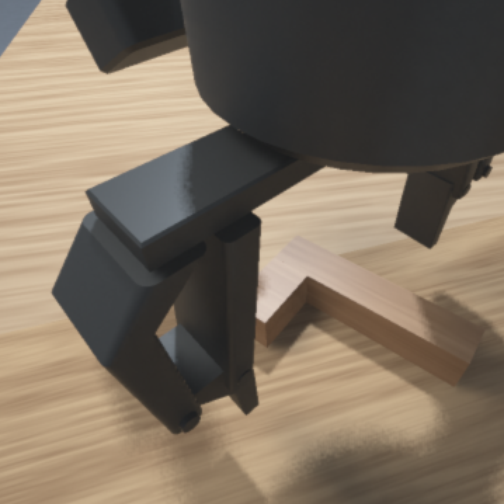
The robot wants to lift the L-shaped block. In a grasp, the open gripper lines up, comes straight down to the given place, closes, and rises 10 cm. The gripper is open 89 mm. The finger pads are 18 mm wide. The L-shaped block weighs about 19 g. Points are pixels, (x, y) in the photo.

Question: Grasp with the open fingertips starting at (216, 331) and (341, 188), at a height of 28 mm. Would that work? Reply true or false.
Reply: false
